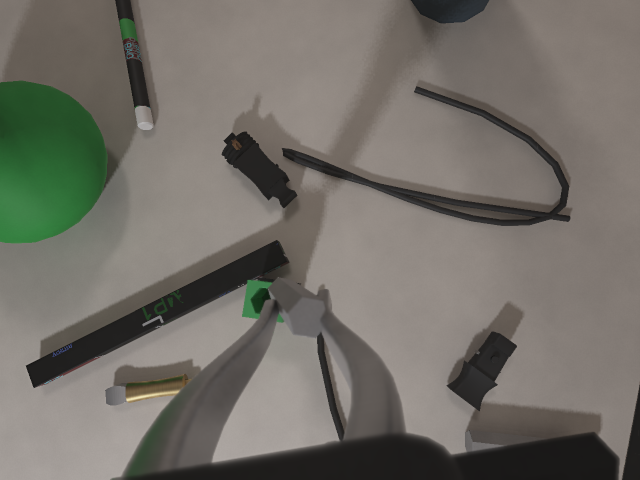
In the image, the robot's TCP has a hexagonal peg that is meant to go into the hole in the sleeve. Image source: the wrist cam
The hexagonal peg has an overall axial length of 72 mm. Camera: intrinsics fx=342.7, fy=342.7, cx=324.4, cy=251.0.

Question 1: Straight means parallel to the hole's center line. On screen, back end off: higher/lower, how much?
Lower, 7°
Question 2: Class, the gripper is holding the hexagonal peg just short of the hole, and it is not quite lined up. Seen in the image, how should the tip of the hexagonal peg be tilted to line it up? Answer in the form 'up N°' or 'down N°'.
down 7°
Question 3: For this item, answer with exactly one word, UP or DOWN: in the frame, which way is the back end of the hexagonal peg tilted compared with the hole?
DOWN
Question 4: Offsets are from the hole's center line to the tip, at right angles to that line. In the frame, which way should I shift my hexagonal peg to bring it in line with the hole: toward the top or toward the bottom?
bottom
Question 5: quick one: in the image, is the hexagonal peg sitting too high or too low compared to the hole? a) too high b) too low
a
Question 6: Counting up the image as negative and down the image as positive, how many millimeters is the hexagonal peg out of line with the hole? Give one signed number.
-6.0 mm
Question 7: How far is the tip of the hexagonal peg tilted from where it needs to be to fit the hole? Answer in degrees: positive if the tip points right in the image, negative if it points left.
-19°
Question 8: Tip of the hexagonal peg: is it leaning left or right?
Left.
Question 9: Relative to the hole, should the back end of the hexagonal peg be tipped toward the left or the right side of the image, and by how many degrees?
Toward the left side, 19 degrees
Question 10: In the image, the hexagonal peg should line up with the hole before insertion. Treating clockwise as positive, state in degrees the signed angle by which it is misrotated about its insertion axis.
+5°
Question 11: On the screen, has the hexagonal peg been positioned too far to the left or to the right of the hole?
It has been positioned too far to the right.
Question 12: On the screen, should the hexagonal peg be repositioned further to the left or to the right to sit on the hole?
It should be repositioned further to the left.
